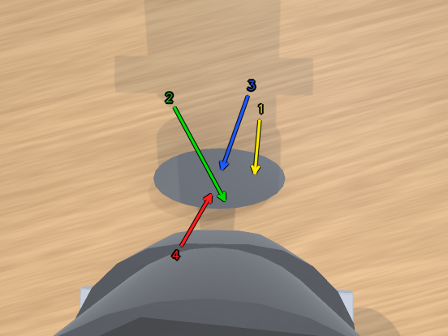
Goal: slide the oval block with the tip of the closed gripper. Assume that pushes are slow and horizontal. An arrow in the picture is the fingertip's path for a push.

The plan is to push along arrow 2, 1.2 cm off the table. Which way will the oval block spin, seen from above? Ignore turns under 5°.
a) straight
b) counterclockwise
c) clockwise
b
